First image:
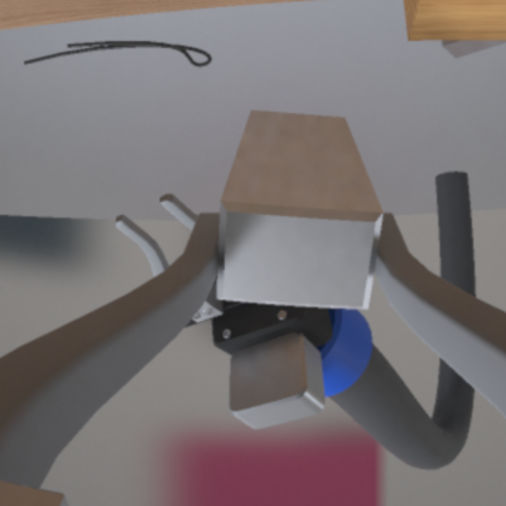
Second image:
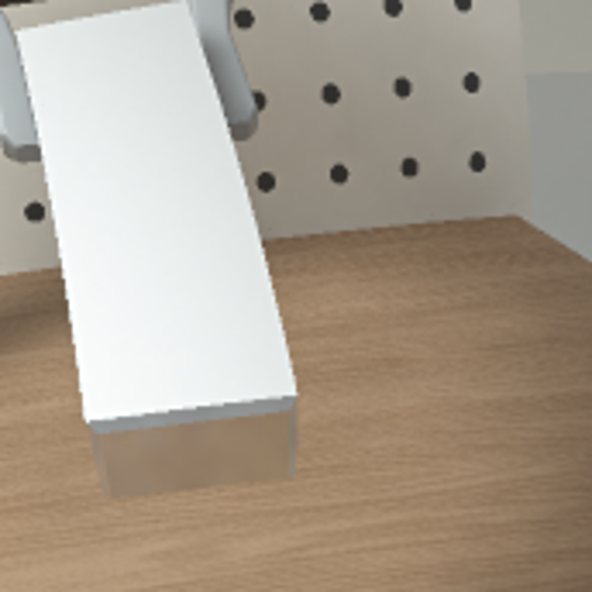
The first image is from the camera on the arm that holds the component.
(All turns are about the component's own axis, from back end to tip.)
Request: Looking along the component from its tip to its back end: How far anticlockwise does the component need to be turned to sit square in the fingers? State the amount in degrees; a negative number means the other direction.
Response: -5
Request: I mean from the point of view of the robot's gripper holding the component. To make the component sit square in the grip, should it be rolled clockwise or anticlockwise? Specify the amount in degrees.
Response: 5° anticlockwise
